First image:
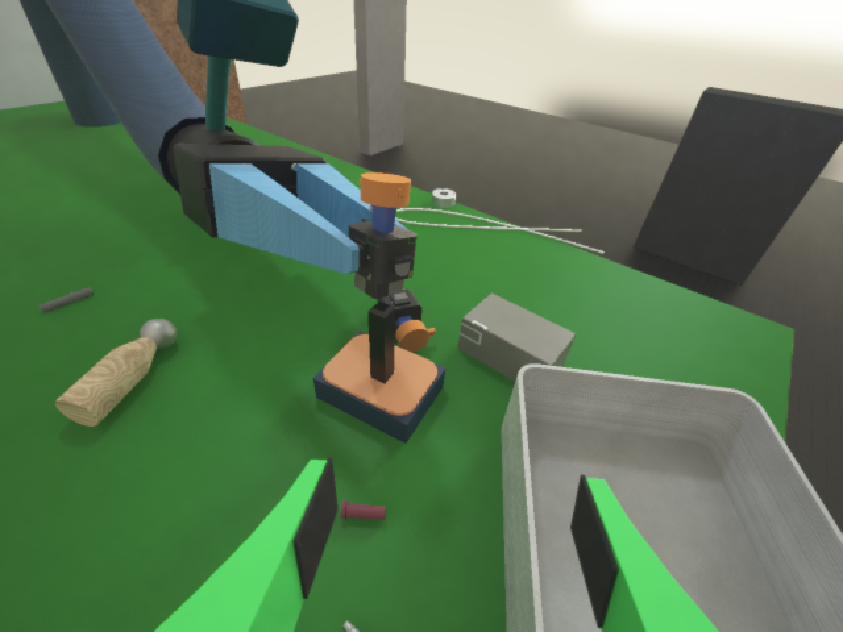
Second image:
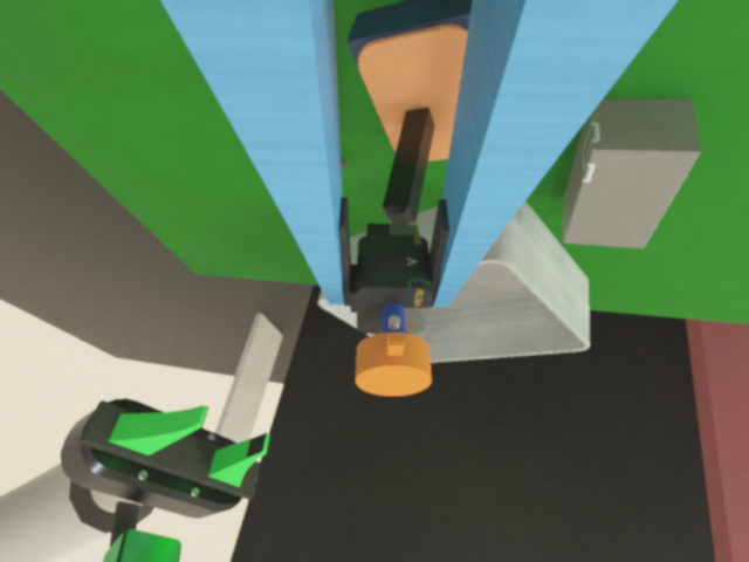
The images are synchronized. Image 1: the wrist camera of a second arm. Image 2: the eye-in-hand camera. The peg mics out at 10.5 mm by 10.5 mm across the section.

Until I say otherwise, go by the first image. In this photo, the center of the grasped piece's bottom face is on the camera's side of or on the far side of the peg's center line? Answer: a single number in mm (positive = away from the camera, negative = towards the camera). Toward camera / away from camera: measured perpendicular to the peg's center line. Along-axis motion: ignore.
0.9
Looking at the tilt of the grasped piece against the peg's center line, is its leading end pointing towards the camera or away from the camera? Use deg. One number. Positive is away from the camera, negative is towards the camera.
-13
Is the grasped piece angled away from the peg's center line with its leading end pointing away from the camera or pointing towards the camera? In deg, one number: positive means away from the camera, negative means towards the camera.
-13
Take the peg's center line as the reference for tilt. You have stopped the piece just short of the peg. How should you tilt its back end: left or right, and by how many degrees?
Left, 4°
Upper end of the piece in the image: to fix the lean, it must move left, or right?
left
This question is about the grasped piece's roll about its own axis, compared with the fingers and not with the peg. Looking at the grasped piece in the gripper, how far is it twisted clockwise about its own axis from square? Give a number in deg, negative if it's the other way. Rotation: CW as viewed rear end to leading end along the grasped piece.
0
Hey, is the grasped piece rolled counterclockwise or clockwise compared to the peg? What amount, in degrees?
21° clockwise
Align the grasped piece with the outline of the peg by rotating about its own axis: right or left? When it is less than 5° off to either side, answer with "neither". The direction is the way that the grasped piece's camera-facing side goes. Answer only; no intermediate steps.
Right
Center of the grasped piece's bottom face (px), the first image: (378, 289)
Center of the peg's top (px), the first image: (381, 306)
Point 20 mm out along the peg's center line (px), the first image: (381, 275)
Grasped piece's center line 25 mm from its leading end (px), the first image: (381, 242)
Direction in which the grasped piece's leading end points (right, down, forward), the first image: [-0.11, 0.88, 0.46]
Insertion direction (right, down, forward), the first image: [-0.05, 0.76, 0.65]
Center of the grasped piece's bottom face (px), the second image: (391, 240)
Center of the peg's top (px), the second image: (398, 219)
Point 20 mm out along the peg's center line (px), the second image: (388, 263)
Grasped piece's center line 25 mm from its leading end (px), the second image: (392, 297)
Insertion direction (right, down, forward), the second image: [0.20, -0.87, 0.46]
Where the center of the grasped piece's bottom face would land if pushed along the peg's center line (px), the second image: (396, 216)
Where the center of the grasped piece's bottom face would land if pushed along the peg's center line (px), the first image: (378, 305)
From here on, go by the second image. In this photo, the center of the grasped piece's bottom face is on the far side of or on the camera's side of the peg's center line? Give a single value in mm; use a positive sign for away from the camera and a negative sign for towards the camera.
-1.5
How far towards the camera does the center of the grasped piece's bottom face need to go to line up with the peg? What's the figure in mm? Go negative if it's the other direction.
-1.5
